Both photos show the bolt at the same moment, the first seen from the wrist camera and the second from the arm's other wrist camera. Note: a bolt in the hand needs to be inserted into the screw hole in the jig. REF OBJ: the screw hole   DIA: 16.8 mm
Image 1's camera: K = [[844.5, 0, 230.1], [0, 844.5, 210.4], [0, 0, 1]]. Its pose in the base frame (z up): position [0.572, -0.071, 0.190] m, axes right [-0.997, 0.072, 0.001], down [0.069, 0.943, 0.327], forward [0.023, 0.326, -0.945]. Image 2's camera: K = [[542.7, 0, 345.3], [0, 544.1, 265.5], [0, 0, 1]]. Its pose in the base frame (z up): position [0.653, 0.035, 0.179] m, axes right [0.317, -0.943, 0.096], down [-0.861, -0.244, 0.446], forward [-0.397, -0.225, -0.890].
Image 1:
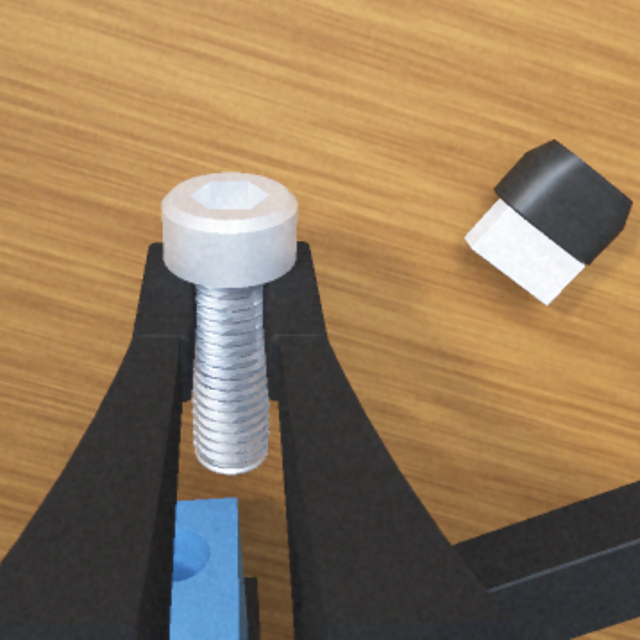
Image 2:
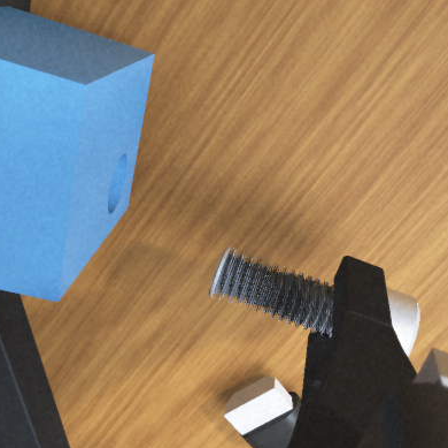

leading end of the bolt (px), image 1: (231, 450)
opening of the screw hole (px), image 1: (173, 555)
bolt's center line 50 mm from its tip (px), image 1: (229, 237)
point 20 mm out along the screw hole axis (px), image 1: (165, 482)
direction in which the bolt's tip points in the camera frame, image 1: [0.01, 0.91, 0.42]
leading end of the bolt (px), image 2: (217, 270)
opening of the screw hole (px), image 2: (117, 183)
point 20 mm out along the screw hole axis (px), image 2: (192, 203)
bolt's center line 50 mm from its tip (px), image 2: (378, 327)
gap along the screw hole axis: 31.2 mm
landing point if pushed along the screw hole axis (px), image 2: (103, 242)
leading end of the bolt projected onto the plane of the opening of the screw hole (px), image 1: (241, 569)

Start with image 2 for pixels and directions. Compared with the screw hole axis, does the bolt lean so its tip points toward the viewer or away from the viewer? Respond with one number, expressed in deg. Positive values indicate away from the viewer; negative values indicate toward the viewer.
+3

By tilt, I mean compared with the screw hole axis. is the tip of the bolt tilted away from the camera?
yes

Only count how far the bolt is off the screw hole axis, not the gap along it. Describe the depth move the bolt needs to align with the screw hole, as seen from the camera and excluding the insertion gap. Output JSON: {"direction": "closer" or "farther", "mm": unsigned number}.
{"direction": "closer", "mm": 1.2}

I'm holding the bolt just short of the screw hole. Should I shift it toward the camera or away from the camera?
I should shift it toward the camera.

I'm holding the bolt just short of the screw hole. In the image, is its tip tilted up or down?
Up

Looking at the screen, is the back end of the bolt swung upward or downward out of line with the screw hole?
downward

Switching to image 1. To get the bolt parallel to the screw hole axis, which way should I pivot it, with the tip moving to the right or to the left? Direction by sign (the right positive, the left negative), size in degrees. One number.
+3

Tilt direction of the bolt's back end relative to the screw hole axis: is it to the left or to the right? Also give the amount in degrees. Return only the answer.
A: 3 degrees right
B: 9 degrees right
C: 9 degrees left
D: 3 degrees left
A

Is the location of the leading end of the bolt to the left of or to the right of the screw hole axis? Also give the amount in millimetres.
right, 14.8 mm
